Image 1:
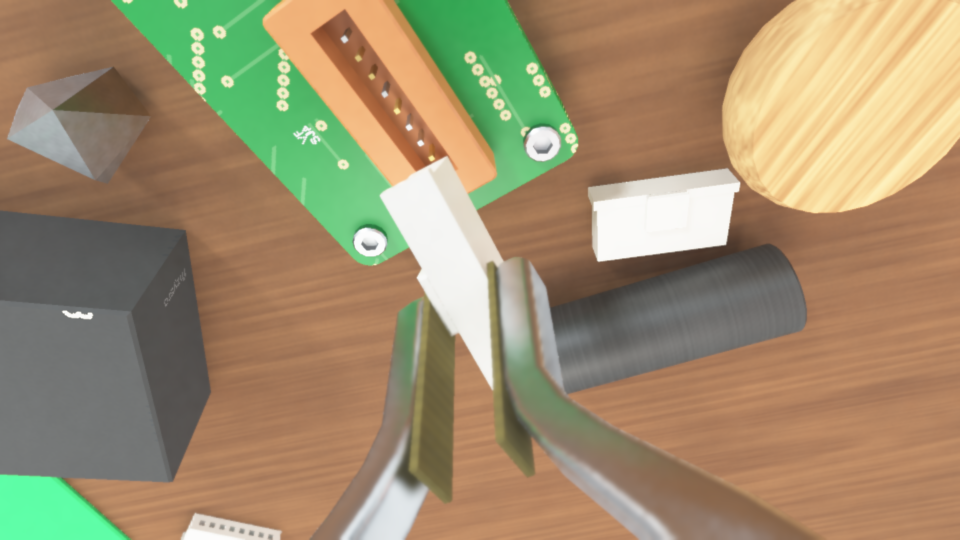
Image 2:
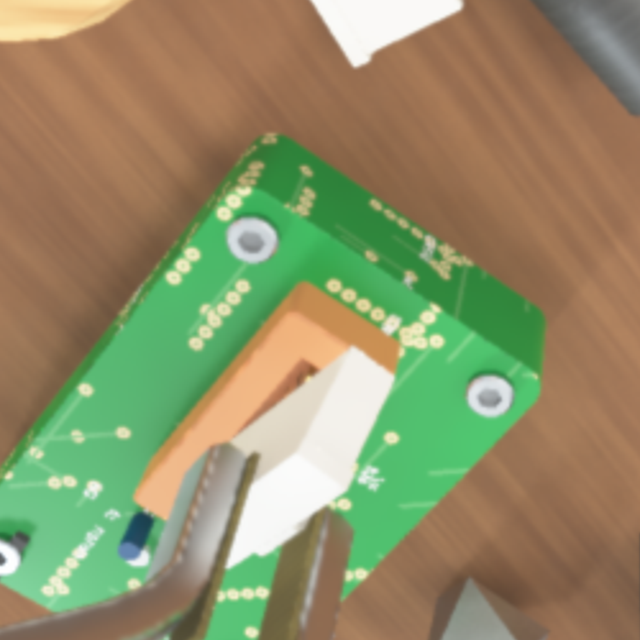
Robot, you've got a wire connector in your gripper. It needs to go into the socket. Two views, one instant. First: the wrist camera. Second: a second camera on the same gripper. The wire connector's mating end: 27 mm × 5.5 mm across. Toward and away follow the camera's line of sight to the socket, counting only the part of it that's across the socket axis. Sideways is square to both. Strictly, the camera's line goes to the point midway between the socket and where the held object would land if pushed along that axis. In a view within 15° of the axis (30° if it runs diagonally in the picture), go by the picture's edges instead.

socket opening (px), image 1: (390, 106)
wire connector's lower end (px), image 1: (476, 252)
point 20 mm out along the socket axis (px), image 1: (377, 170)
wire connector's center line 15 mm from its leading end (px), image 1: (466, 293)
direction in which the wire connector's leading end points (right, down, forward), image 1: [0.07, -0.33, 0.94]
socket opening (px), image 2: (259, 441)
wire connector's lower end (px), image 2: (307, 410)
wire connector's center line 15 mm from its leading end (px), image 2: (248, 522)
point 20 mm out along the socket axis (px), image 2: (219, 554)
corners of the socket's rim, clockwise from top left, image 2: (301, 357), (342, 383), (220, 520), (180, 497)
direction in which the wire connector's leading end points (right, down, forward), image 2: [0.25, -0.63, 0.74]
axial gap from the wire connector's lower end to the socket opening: 15 mm
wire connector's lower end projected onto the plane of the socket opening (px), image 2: (333, 331)
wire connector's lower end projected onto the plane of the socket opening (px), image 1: (472, 197)

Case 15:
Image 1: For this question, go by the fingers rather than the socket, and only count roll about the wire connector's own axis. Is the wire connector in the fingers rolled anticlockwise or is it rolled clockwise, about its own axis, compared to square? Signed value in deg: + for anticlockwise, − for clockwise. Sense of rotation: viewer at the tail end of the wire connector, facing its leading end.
+1

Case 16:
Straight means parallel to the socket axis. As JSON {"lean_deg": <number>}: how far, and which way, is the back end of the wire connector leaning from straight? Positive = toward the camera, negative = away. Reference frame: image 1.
{"lean_deg": 16}

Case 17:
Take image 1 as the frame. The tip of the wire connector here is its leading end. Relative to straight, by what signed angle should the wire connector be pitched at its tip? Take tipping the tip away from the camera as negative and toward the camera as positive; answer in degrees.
+16°

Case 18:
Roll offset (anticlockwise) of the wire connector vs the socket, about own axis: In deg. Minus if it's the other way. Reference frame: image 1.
-3

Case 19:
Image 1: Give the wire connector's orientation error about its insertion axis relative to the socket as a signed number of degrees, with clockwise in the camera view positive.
3°

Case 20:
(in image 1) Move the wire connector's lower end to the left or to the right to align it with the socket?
left

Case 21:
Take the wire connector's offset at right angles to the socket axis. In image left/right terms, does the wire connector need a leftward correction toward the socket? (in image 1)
Yes

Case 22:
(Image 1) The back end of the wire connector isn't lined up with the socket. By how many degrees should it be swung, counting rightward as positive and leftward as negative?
+8°

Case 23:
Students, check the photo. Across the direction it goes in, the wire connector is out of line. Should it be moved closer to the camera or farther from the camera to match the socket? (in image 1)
Closer

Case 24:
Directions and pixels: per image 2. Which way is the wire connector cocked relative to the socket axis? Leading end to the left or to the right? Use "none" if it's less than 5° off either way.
right

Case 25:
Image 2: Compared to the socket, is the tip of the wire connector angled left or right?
Right.
